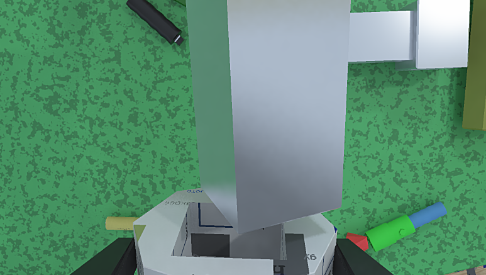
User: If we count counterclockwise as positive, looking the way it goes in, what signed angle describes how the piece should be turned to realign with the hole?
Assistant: -26°
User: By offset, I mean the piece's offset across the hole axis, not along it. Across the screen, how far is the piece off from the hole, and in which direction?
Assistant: 10.5 mm to the right
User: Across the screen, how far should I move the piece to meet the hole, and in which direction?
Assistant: 10.5 mm to the left
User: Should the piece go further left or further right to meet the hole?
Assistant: left
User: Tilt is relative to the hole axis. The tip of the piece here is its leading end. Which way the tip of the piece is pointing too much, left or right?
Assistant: It points too much to the right.
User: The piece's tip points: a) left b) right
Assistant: b
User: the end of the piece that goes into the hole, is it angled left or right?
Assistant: right
